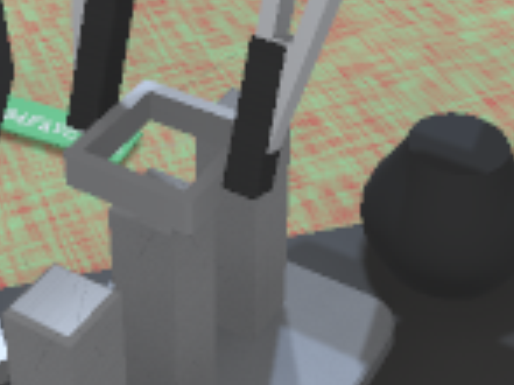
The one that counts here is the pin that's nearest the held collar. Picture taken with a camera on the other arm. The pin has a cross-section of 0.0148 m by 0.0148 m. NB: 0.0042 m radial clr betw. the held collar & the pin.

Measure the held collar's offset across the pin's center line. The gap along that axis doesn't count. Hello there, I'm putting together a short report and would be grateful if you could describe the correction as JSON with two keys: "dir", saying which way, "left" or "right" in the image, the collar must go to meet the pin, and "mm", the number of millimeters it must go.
{"dir": "left", "mm": 1.3}
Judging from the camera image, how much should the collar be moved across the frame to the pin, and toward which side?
1.3 mm toward the left
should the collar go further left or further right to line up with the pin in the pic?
further left
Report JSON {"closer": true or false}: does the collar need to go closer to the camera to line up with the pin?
{"closer": true}
